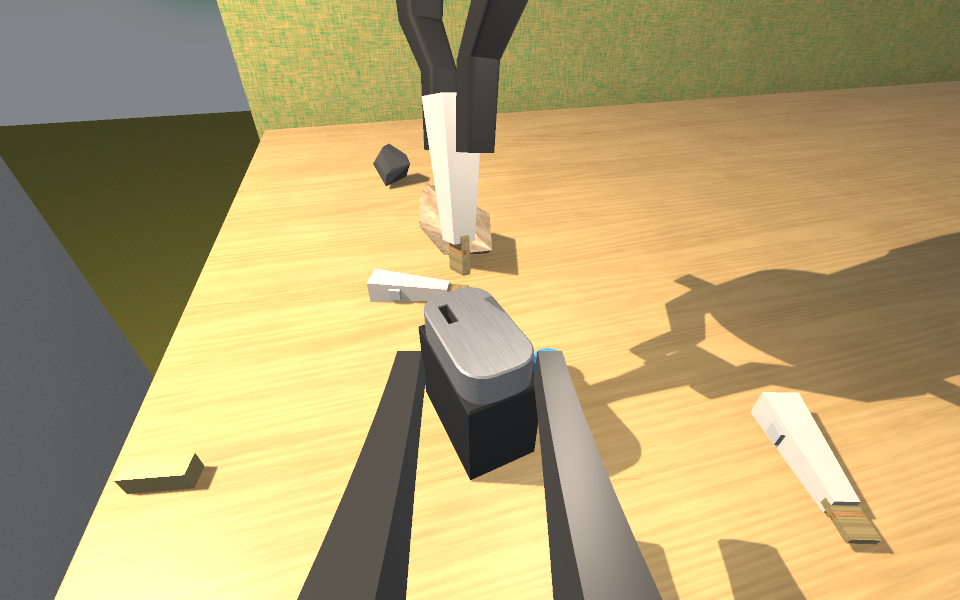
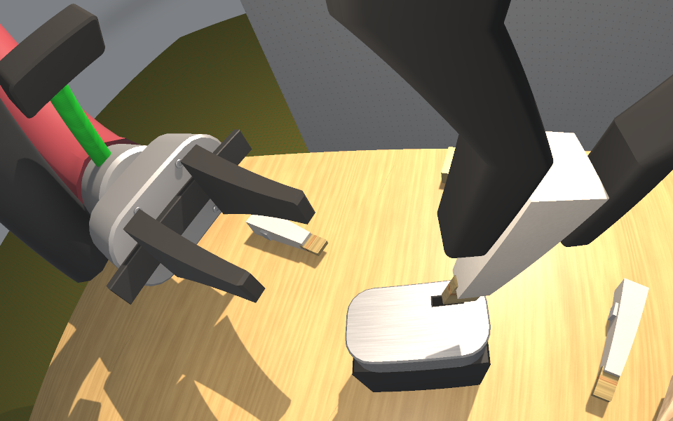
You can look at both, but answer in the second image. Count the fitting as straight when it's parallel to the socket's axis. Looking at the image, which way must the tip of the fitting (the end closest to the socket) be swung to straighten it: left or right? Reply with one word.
right
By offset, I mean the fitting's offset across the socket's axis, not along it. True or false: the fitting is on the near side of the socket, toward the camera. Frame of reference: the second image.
True
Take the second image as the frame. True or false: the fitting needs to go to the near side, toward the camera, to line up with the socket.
False
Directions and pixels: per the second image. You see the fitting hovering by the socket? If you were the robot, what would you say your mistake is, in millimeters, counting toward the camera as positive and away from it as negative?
+7.5 mm
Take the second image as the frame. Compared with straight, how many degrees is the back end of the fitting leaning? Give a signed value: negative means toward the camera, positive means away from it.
-4°
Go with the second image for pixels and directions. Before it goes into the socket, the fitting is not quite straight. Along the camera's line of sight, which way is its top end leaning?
Toward the camera
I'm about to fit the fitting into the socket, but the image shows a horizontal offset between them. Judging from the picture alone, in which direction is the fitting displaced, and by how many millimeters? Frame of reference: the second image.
Right, 4.1 mm.
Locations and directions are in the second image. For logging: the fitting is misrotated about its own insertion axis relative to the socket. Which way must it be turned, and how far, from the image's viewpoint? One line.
clockwise 5 degrees
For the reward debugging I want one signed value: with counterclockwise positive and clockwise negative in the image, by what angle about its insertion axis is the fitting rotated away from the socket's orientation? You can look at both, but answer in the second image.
5°
